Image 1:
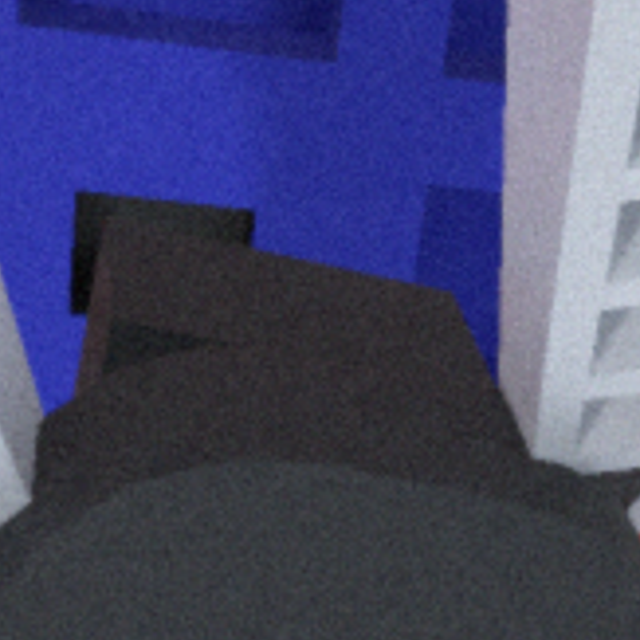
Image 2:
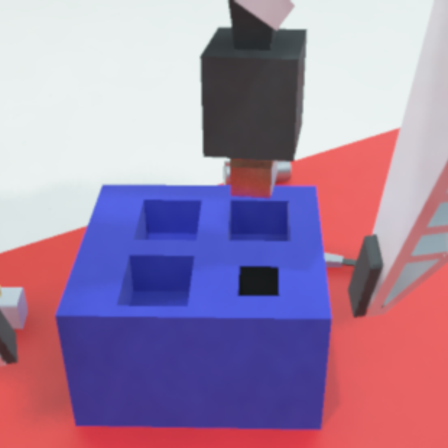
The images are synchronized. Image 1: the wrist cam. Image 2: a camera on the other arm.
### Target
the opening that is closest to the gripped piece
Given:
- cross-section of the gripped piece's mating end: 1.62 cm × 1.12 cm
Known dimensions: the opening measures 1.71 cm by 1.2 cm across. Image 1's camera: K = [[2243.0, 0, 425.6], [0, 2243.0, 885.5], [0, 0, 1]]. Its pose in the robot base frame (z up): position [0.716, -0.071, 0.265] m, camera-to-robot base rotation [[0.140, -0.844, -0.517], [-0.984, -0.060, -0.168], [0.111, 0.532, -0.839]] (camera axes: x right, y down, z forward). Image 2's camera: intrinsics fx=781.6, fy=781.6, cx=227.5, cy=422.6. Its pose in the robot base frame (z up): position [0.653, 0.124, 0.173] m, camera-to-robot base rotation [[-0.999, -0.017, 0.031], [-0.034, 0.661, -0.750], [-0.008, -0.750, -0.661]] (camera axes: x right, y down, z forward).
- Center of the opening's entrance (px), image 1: (161, 262)
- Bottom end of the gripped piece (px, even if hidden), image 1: (239, 343)
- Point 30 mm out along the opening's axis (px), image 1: (165, 368)
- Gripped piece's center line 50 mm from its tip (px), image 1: (288, 589)
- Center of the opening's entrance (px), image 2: (258, 280)
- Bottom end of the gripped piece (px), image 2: (254, 186)
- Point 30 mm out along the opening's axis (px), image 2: (260, 184)
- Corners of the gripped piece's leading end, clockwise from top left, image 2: (239, 174), (275, 176), (270, 198), (231, 196)
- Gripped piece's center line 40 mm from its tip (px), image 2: (256, 31)
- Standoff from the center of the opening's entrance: 26.8 mm
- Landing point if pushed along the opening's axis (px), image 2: (253, 269)
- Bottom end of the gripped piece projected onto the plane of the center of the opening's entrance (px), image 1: (228, 251)
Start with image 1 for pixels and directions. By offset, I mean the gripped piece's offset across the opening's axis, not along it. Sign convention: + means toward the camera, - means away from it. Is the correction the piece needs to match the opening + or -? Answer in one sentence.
The correction is -.
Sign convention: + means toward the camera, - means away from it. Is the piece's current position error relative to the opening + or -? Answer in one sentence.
The error is +.
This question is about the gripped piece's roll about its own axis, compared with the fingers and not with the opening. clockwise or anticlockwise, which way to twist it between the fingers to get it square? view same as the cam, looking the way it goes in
anticlockwise
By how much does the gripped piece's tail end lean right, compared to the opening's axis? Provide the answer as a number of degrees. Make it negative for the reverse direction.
1
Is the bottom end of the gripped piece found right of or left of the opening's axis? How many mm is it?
Right, 6.5 mm
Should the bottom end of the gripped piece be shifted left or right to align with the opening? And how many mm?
Left, 6.5 mm
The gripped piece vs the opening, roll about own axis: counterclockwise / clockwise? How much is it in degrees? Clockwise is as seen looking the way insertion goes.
Clockwise, 7°
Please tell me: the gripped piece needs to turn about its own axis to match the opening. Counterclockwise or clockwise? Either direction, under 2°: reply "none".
Counterclockwise
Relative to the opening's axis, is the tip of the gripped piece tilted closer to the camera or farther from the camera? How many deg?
0°
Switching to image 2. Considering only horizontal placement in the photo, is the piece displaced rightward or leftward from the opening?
It's displaced leftward.
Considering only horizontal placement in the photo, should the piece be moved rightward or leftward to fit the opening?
It should be moved rightward.
